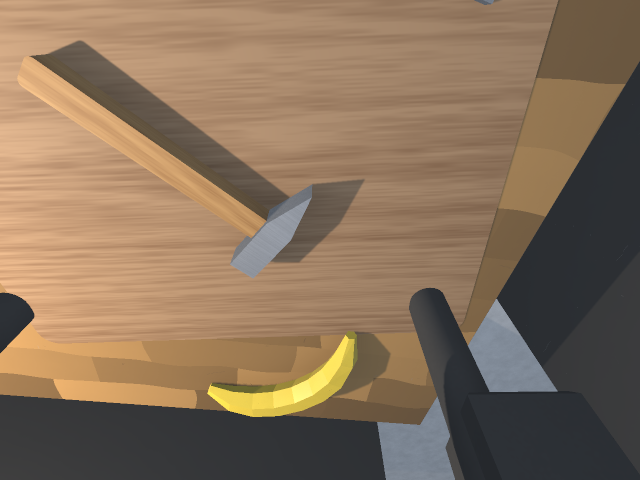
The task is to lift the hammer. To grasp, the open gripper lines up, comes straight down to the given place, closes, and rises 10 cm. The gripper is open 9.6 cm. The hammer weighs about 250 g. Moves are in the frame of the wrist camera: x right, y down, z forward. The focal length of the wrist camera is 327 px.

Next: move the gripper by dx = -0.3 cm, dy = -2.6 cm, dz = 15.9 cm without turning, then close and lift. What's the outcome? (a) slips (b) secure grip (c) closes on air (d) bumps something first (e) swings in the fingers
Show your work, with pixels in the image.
Open fingertips: [217, 228] and [347, 226]
Their height above the table: 0.7 cm
Way in: clear.
The fingers overlap it by 1.4 cm from their tips.
Width at the pads: 3.2 cm
Once gripped, the pads press on it about 10° from head-on.
Weight: about 250 g
Center of mass: [258, 228], 0.6 cm horizontally from the middle of where it's gripped
The pads can hold that.
Answer: b

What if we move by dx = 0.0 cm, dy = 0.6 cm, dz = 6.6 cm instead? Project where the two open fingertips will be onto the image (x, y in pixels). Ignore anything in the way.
[158, 290] and [370, 287]
